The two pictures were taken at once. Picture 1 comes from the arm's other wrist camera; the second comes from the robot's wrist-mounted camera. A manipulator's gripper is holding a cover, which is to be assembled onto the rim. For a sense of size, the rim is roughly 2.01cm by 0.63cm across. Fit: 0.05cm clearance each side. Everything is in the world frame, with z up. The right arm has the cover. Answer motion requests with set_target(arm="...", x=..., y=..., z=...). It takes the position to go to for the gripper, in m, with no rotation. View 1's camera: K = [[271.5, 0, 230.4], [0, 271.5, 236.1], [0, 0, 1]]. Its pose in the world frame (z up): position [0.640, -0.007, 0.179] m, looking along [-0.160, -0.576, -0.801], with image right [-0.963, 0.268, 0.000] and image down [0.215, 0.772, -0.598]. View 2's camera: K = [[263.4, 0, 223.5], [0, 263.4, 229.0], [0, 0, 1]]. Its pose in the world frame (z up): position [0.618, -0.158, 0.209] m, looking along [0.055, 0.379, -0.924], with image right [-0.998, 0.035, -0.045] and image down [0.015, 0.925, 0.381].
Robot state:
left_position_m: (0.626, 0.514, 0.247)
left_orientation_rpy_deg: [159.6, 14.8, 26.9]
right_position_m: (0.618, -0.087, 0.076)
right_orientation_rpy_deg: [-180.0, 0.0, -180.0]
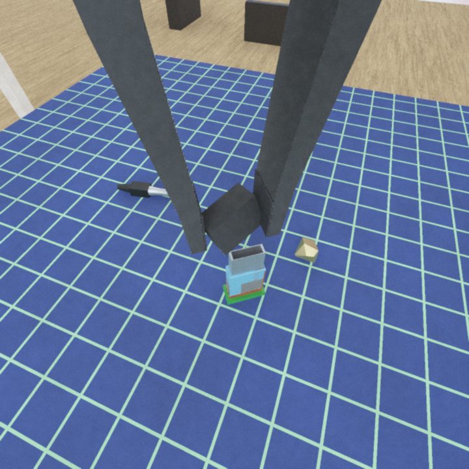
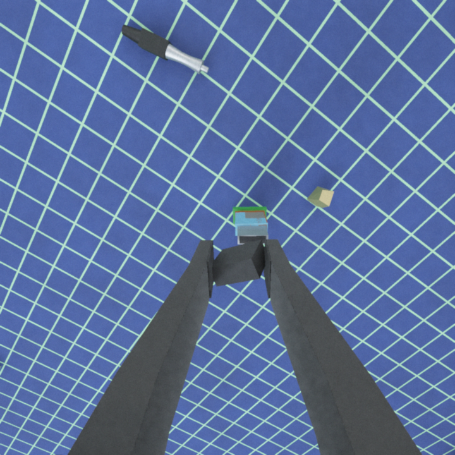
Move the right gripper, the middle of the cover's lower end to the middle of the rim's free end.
set_target(arm="right", x=0.612, y=-0.086, z=0.056)
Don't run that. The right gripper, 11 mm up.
set_target(arm="right", x=0.618, y=-0.087, z=0.087)
